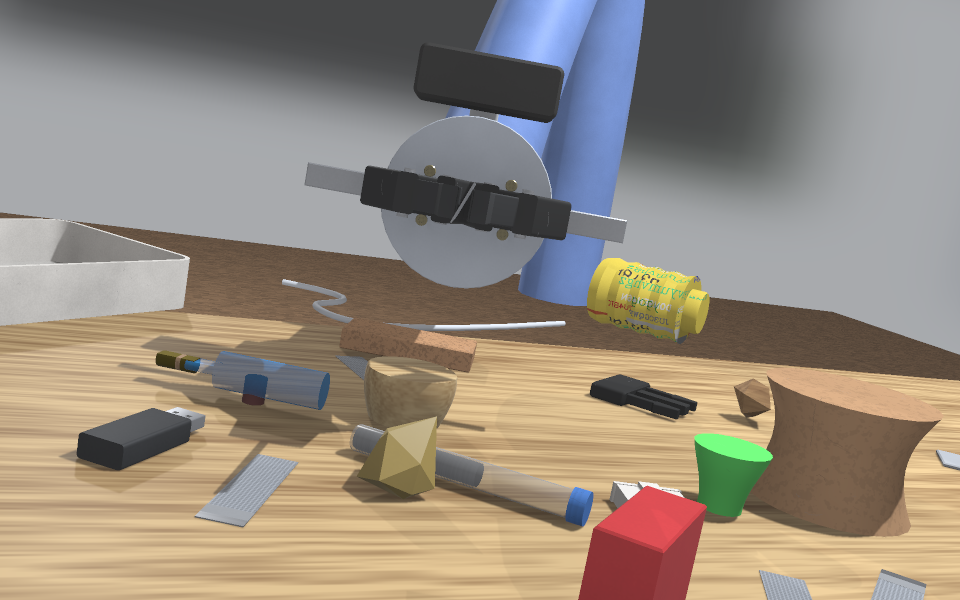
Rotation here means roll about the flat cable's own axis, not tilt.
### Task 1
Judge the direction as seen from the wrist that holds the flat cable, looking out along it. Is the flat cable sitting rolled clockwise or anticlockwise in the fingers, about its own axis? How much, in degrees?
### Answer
21° anticlockwise
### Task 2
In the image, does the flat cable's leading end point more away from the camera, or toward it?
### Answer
Toward
